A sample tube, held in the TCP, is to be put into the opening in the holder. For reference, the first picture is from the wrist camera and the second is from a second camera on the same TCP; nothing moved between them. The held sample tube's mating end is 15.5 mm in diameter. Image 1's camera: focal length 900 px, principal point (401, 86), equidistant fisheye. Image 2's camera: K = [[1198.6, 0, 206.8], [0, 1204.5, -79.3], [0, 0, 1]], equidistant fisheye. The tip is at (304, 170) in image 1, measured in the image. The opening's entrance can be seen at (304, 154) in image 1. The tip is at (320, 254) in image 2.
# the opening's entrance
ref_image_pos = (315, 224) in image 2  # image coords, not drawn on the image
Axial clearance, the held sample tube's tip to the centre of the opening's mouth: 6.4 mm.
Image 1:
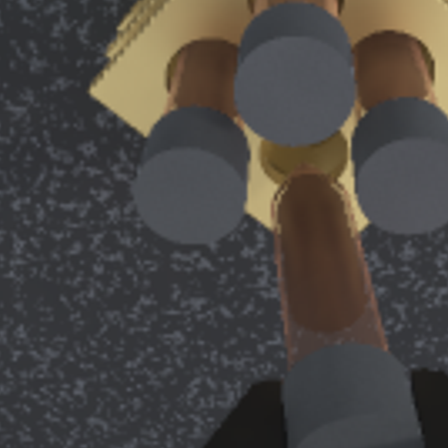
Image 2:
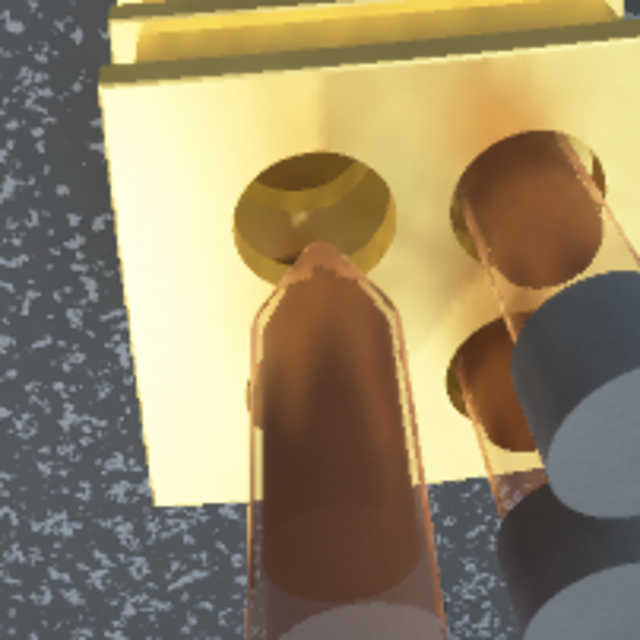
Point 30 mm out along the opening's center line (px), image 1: (305, 237)
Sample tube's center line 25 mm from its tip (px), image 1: (316, 241)
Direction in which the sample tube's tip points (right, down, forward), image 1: [-0.18, -0.43, 0.88]
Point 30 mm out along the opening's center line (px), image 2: (345, 388)
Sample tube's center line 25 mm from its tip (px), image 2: (331, 410)
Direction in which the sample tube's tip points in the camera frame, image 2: [0.04, -0.35, 0.94]
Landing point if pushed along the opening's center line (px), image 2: (315, 224)
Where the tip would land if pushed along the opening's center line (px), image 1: (303, 154)
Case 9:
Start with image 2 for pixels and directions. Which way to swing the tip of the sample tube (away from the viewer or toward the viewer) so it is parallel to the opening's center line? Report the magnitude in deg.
3° away
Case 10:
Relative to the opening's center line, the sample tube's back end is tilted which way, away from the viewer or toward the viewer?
Away
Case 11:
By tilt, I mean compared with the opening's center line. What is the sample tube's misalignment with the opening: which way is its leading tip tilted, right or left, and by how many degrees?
Right, 4 degrees
